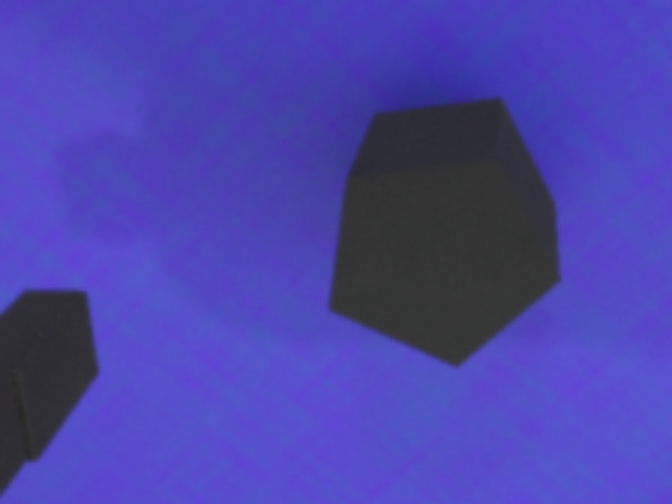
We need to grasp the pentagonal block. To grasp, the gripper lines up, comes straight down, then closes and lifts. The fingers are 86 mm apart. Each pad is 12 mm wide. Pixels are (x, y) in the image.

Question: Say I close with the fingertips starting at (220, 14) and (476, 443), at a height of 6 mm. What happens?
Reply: A finger catches its edge, and pushes it aside.
